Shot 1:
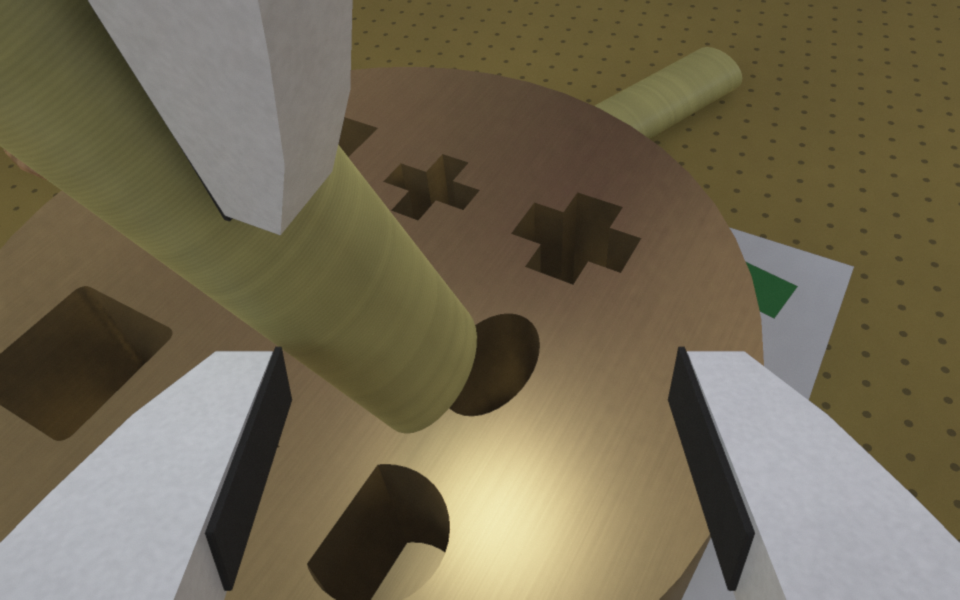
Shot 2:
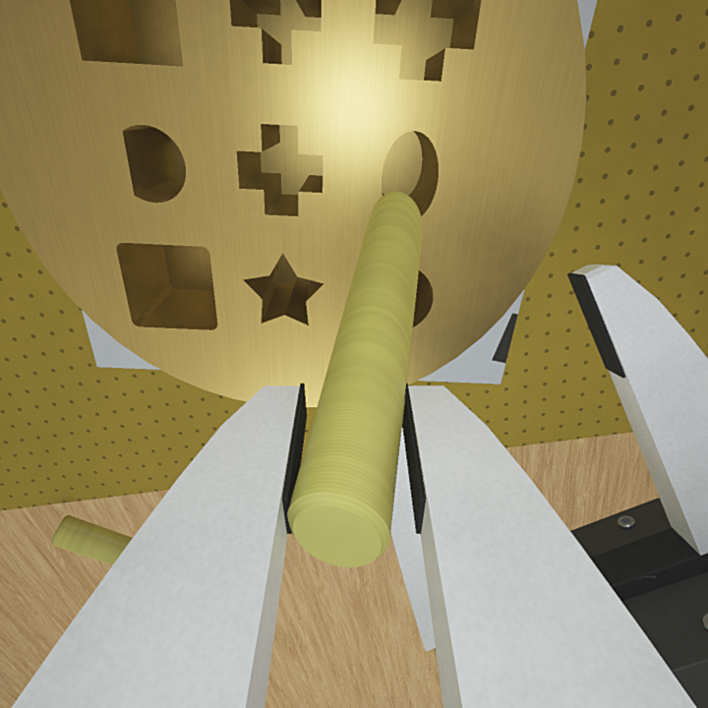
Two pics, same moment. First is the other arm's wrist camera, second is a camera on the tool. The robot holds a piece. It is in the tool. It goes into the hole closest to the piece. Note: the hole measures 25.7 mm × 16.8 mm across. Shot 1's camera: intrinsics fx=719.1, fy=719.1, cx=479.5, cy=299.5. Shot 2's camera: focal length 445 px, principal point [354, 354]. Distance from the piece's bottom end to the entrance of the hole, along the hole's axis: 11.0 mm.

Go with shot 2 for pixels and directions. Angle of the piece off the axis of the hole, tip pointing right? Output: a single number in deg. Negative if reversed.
+9

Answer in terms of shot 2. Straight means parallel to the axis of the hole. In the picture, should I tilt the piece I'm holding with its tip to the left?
Yes

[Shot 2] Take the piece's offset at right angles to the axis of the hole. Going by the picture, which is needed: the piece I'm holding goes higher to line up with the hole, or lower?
higher

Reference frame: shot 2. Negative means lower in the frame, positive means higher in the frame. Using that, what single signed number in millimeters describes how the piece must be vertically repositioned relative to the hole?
+12.3 mm

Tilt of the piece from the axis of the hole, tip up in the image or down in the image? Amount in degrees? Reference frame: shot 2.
16 degrees up

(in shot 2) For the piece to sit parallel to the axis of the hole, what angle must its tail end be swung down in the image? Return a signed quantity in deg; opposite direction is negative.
-16

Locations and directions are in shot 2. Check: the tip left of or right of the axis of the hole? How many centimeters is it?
0.46 cm left

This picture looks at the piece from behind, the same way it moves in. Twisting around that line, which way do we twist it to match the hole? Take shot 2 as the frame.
Clockwise.
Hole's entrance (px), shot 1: [490, 362]
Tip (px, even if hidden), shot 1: [431, 369]
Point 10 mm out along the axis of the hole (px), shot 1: [487, 330]
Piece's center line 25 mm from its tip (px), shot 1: [365, 304]
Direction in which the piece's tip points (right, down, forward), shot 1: [0.33, 0.46, 0.82]
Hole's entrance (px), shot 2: [409, 179]
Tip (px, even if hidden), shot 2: [395, 230]
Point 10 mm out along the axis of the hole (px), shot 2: [413, 184]
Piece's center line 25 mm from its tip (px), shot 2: [385, 282]
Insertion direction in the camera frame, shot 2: [0.00, -0.49, 0.87]
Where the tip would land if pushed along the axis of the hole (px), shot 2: [392, 221]
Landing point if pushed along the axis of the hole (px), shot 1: [438, 403]

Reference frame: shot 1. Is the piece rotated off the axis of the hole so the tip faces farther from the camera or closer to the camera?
Farther
